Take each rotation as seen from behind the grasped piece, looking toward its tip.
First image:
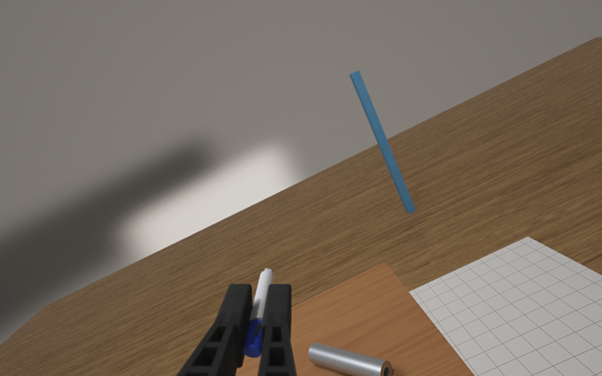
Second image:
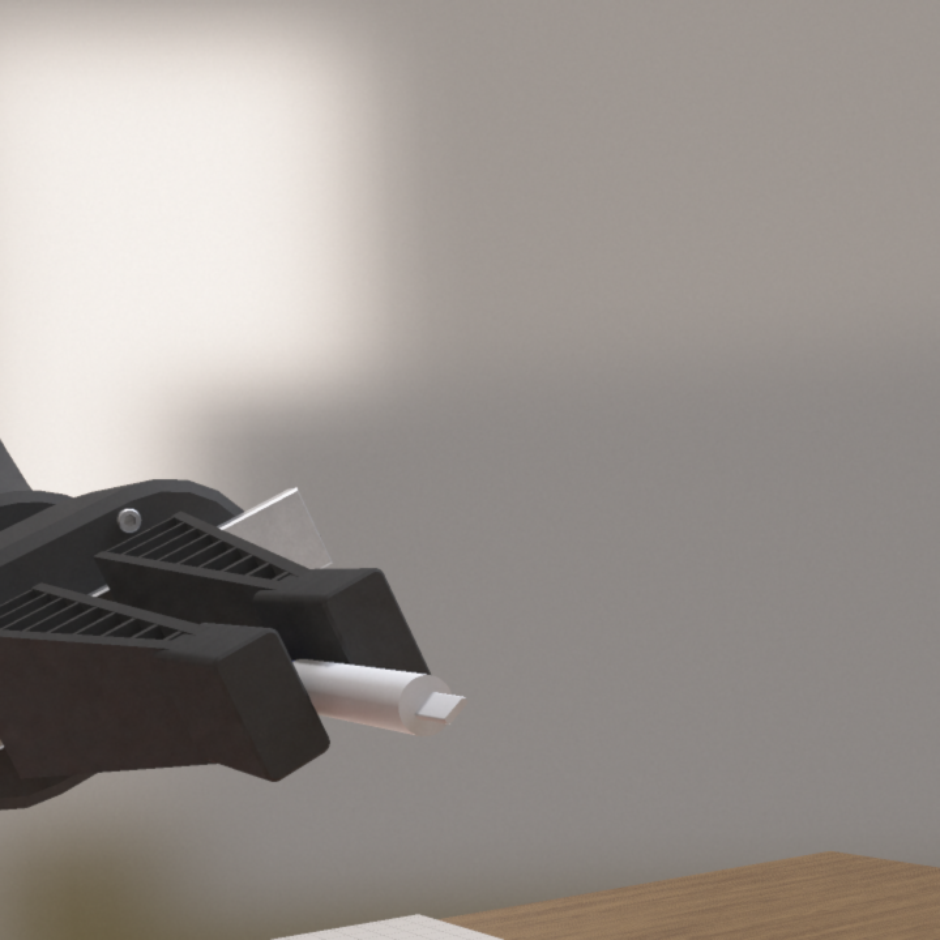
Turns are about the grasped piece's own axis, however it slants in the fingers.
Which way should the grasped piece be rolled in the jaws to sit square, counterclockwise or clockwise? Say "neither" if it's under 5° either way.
counterclockwise
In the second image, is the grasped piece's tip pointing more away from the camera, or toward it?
toward
